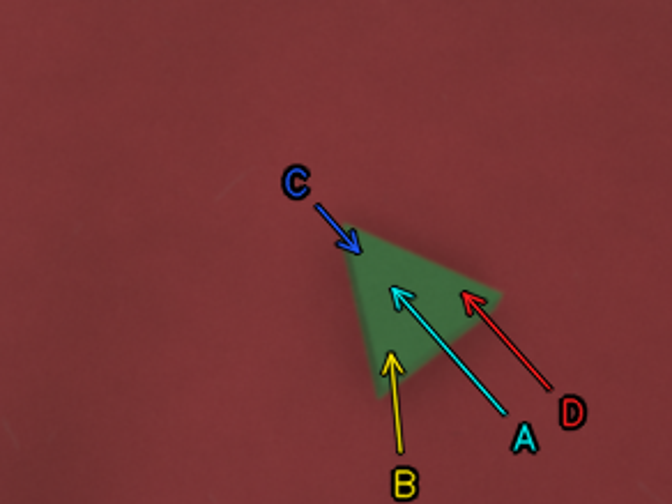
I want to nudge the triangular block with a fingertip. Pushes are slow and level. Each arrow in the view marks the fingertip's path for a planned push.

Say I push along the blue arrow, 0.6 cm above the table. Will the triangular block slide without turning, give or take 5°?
Yes.
